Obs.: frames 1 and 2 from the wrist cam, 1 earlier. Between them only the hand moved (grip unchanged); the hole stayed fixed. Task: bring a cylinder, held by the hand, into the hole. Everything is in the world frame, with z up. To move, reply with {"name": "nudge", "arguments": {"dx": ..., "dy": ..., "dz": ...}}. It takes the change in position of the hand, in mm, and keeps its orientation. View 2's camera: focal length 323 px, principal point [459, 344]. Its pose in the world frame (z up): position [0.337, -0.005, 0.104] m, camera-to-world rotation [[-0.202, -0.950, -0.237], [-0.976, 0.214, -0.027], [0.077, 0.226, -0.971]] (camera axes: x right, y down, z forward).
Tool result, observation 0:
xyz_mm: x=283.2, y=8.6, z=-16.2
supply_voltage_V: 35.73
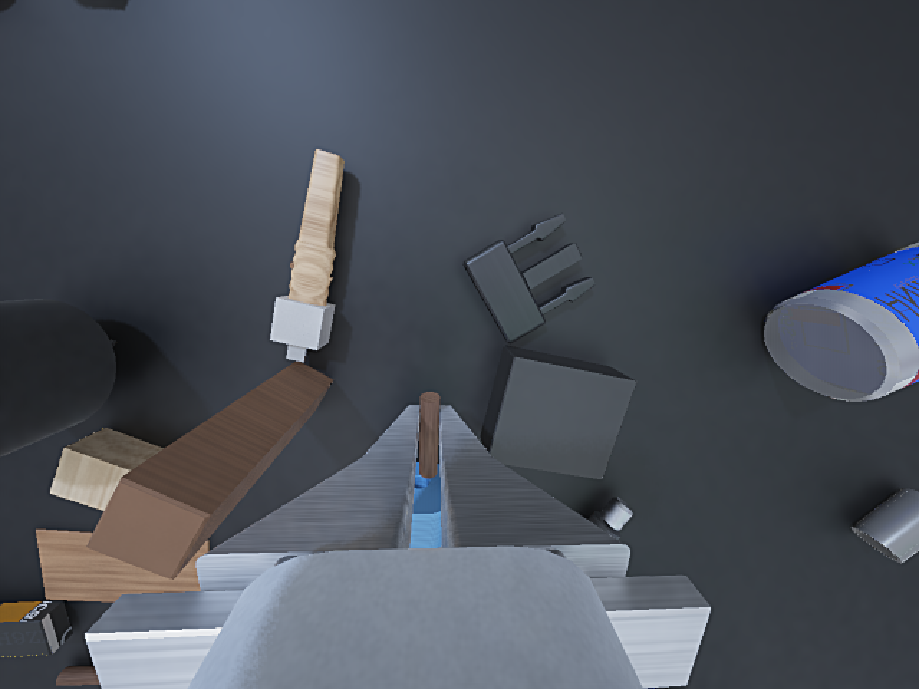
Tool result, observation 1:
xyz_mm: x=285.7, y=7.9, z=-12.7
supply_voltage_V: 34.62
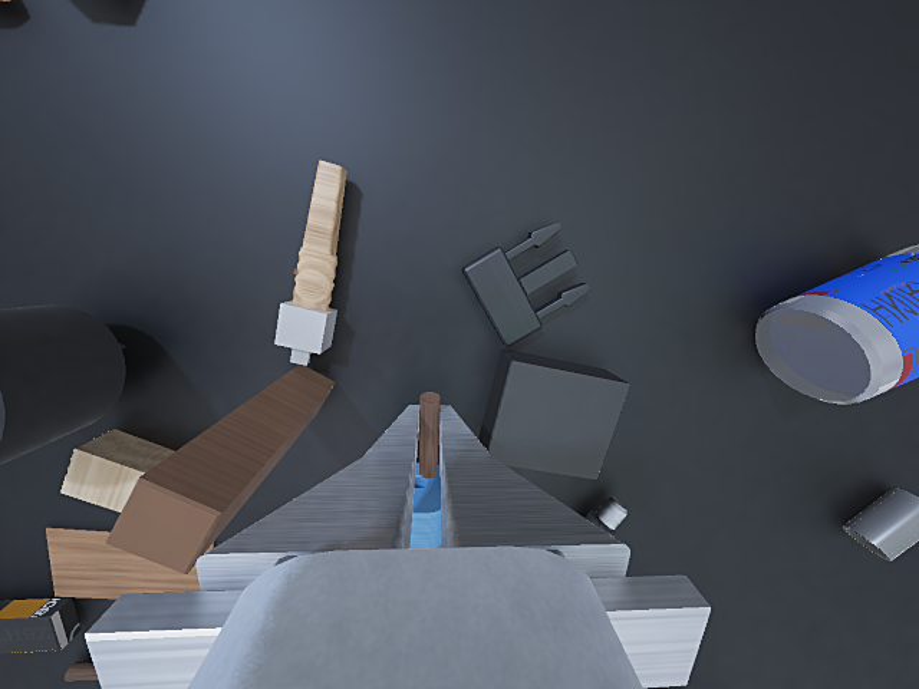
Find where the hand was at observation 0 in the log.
x=283.2, y=8.6, z=-16.2
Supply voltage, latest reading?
34.62 V
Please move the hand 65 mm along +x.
{"name": "nudge", "arguments": {"dx": 65.0, "dy": 0.0, "dz": 0.0}}
